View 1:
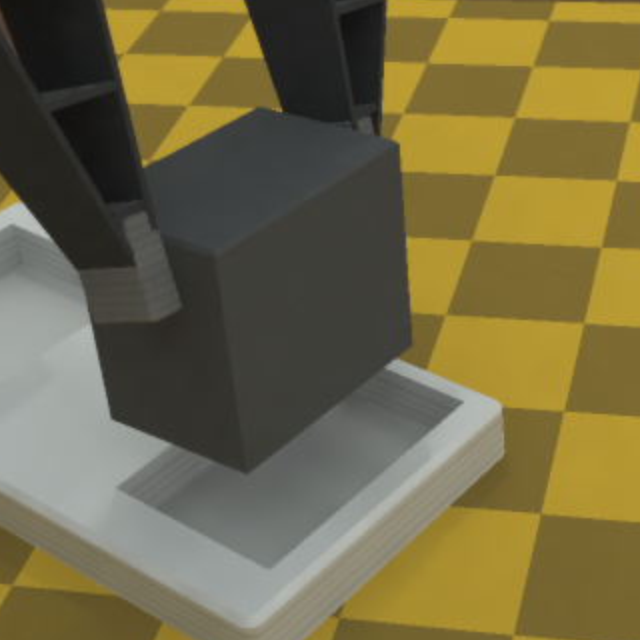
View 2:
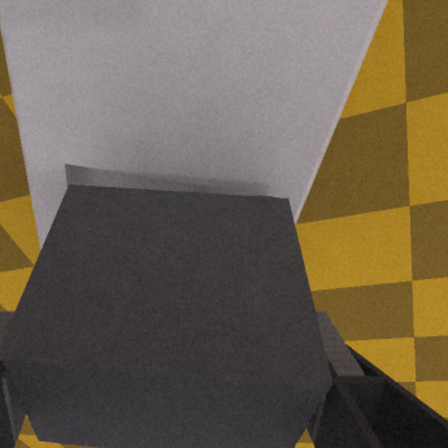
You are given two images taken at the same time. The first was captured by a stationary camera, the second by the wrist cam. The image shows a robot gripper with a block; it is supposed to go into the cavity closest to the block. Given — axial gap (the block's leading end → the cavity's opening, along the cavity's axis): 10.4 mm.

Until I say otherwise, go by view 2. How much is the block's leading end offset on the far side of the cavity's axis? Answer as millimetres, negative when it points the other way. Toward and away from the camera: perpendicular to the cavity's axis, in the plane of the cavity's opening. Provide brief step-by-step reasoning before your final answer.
View 2: leading end at x=174, y=240, cavity at x=165, y=235
View 1: leading end at x=267, y=384, cavity at x=294, y=443
Let g be the gap along the axis, d the offset away from view 2's camera, and s the offset to the right in view 2
s ≈ 2.8 mm
In view 2 it looks 0.9 mm out along the axis: 0.71 g + 0.7 d - 0.01 s = 0.9
In view 1 it looks 13.7 mm out along the axis: 0.78 g - 0.49 d + 0.39 s = 13.7
Solving: g = 10.4 mm, d = -9.2 mm
Final answer: -9.2
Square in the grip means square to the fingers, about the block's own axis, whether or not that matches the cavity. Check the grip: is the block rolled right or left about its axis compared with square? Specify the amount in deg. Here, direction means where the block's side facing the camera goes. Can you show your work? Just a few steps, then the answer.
Across its leading end, its midline runs from x=81, y=233 to x=270, y=247
Square in the fingers, that would run from x=81, y=234 to x=270, y=247
So it's rolled about 0°
Final answer: 0 deg
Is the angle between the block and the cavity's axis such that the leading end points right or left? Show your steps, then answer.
Leading end at x=174, y=240
50 mm back along its center line: x=158, y=416
If it were straight, that would be at x=140, y=416
The difference has a component of 18.4 px right
At about 5.02 px/mm, that's 18.4 / 5.02 = 3.7 mm
Its back end leans asin(3.7 / 50) = 4° that way, so its leading end points left
Final answer: left
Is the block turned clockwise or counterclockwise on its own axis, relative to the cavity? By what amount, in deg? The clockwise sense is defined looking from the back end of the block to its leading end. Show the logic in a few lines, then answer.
Across its leading end, its midline runs from x=81, y=233 to x=270, y=247
Matched to the cavity, that would run from x=80, y=229 to x=269, y=251
So it's rolled about 4° counterclockwise
Final answer: counterclockwise, 4 deg
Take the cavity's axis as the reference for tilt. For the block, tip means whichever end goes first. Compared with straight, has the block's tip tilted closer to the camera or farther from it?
Farther from the camera.
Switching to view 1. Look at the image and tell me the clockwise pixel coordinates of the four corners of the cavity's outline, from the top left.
x=115, y=487, x=315, y=338, x=464, y=401, x=269, y=570
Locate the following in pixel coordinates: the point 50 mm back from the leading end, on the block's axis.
x=239, y=174
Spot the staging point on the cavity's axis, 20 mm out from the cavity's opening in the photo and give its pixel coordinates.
x=281, y=370
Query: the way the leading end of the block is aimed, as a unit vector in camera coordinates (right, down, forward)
[0.03, 0.82, 0.58]
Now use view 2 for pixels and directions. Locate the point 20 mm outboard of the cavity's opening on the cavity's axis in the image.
x=155, y=283
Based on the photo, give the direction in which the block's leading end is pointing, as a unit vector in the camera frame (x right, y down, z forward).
[0.10, -0.65, 0.75]
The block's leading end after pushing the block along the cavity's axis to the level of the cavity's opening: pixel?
x=178, y=216
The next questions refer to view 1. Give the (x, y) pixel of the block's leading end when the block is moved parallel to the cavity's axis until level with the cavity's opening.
x=274, y=421
